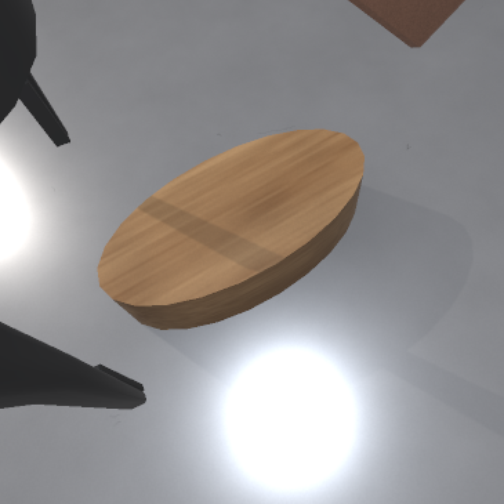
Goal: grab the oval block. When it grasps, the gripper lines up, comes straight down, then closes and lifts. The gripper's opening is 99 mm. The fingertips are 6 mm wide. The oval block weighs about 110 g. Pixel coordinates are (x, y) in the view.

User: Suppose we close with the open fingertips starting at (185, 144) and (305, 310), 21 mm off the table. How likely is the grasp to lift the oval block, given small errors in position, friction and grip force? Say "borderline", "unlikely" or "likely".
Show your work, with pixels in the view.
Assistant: Way in: clear.
The fingers overlap it by 12 mm from their tips.
Width at the pads: 57 mm
Once gripped, the pads press on it head-on.
Weight: about 110 g
Center of mass: (243, 228), 2 mm horizontally from the middle of where it's gripped
The pads can hold that.
Answer: likely
